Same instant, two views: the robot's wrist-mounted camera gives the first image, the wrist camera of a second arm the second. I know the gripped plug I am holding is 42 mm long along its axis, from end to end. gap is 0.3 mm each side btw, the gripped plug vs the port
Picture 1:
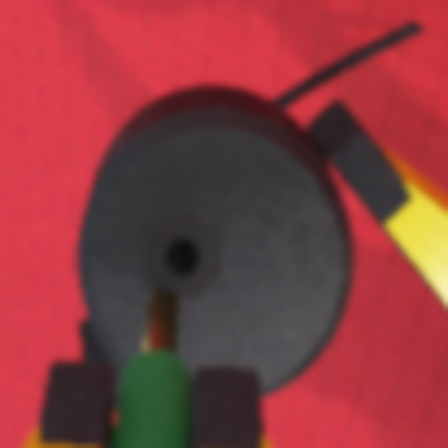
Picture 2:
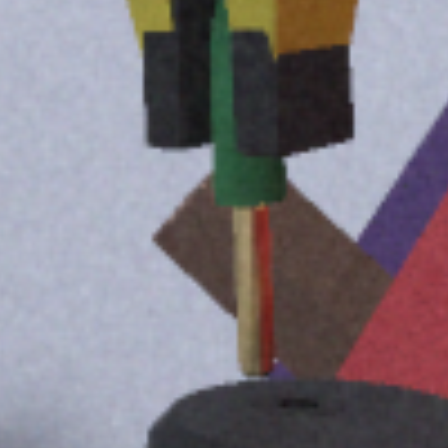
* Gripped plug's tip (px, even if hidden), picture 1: x=164, y=301
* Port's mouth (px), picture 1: x=183, y=257
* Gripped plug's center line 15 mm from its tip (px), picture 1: x=158, y=371
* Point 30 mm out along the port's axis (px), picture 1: x=182, y=358
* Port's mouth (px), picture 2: x=298, y=404
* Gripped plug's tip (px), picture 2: x=257, y=374
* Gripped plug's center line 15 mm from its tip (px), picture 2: x=251, y=228
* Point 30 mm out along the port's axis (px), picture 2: x=313, y=119
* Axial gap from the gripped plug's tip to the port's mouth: 3.2 mm
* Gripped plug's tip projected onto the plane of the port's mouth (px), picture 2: x=255, y=406
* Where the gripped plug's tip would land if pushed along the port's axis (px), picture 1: x=165, y=292
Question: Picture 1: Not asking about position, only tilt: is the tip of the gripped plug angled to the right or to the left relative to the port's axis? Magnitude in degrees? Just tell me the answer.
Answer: 2 degrees right
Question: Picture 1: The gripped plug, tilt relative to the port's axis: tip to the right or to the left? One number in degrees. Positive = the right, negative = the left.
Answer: 2
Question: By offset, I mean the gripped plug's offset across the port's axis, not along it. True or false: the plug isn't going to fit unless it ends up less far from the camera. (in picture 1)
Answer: True
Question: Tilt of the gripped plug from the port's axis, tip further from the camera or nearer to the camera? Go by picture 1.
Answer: Nearer
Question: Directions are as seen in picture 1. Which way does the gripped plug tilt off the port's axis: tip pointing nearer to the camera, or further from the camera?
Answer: Nearer
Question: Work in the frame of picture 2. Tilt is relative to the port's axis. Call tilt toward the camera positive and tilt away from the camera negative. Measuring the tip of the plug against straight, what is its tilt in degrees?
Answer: -4°
